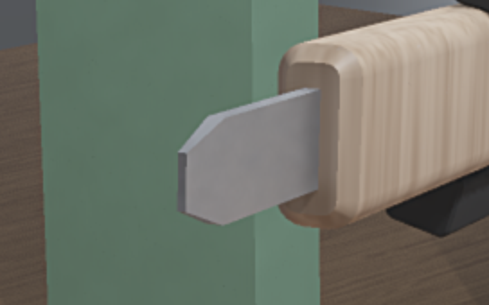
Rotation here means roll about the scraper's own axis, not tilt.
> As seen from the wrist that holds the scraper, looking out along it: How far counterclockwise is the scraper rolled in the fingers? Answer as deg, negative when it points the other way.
-16

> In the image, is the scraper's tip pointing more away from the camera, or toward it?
toward

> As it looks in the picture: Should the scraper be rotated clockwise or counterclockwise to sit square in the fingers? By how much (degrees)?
clockwise, 16°
